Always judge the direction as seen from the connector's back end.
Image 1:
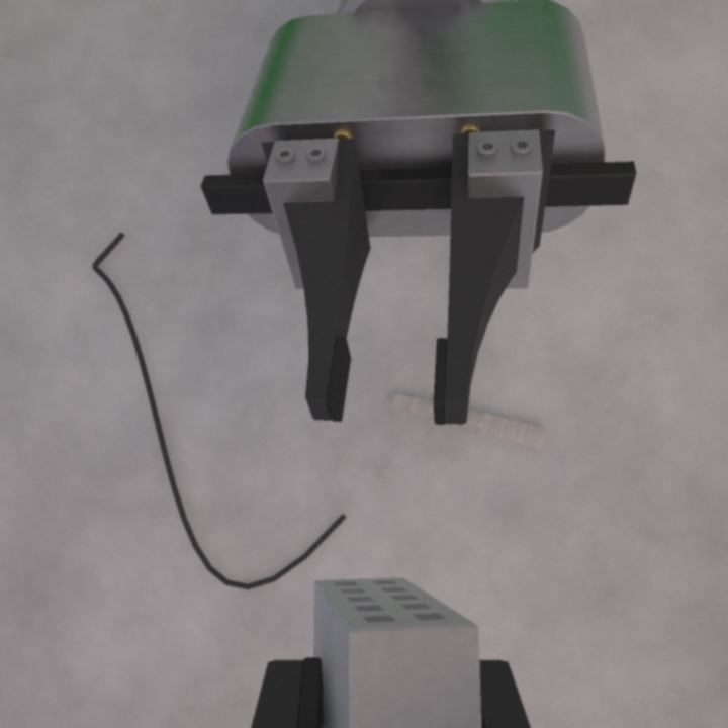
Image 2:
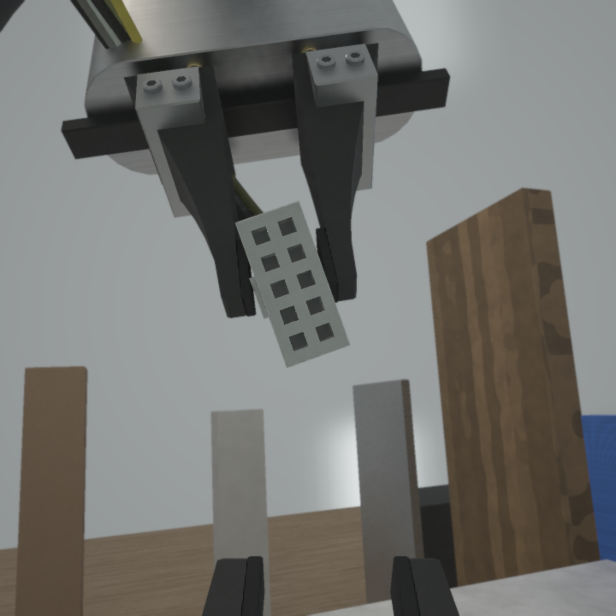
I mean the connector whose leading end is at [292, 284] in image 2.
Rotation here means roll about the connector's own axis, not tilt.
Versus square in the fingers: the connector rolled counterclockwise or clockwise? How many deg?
clockwise, 11°
